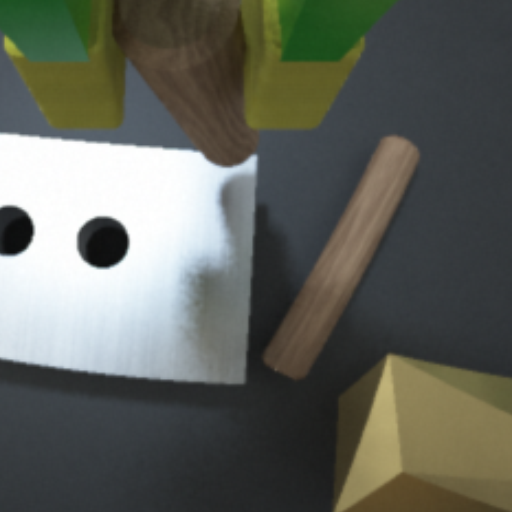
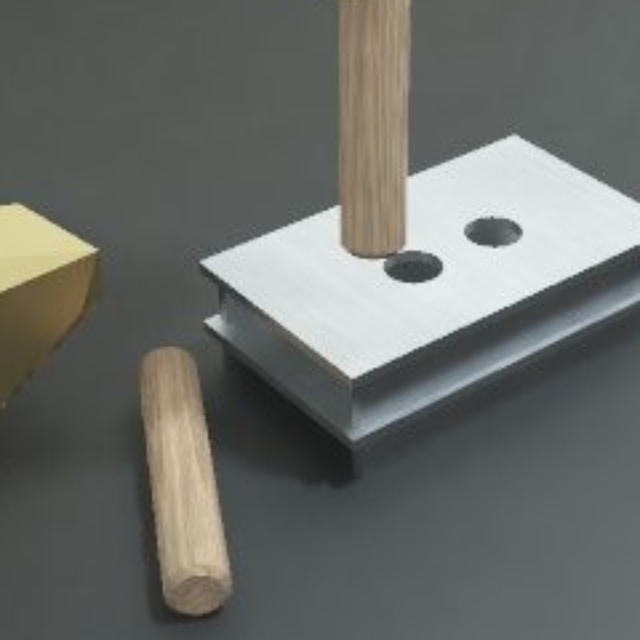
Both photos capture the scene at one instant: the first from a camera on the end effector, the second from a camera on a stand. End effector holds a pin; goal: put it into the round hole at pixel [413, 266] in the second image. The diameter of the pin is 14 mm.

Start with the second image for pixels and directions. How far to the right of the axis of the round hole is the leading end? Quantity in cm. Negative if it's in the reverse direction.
-0.9
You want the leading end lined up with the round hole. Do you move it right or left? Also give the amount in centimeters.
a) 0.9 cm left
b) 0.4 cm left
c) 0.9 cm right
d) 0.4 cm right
c
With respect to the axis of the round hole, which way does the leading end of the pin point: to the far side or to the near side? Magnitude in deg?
11° to the near side
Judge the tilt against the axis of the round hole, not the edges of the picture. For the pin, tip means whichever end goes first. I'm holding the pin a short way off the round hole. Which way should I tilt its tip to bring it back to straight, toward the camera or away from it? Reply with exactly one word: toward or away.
away
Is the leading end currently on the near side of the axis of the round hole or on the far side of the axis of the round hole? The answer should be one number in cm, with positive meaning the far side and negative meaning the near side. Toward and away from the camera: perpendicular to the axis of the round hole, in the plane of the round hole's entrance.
-3.5
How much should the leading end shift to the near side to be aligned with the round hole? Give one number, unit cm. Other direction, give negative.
-3.5
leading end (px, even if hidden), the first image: (228, 137)
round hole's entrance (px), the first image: (102, 242)
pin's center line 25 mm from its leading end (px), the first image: (218, 114)
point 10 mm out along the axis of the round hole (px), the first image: (97, 236)
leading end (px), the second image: (372, 250)
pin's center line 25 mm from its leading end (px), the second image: (373, 136)
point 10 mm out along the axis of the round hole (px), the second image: (413, 230)
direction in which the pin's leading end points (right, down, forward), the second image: [-0.01, 0.93, 0.37]
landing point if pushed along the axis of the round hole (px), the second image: (374, 354)
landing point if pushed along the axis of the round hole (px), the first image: (221, 168)
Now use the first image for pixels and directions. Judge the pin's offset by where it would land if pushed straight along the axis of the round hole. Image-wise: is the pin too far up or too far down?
Too far up
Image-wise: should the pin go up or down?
Down
